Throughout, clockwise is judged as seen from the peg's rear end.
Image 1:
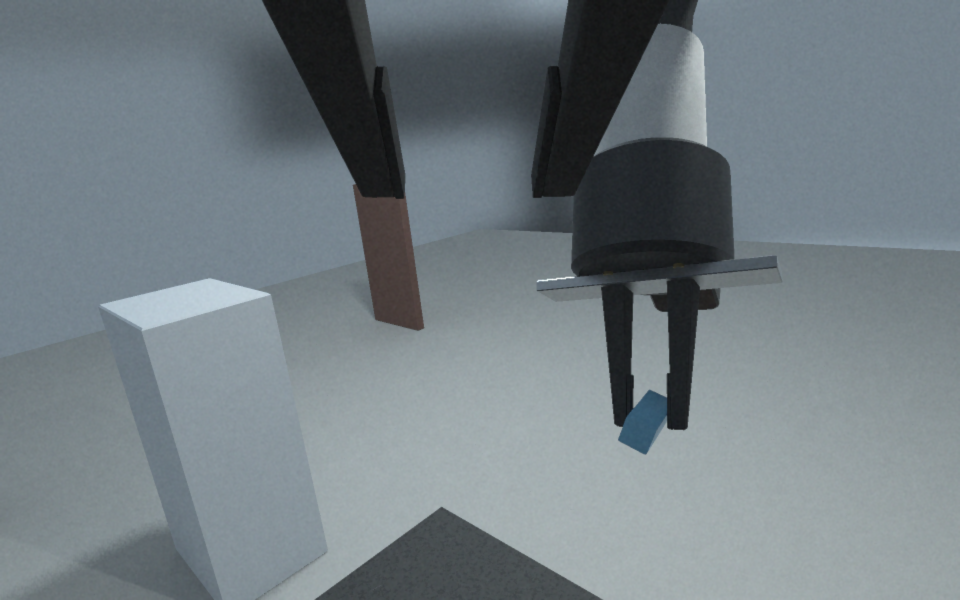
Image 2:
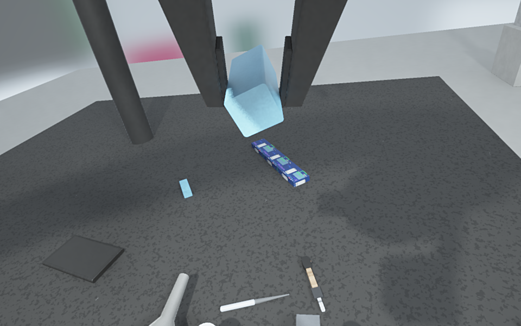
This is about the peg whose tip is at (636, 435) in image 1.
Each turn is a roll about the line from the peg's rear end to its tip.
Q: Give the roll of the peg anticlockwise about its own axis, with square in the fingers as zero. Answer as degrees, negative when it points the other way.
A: 27

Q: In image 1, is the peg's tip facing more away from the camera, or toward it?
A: toward

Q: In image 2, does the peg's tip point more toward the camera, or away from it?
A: away
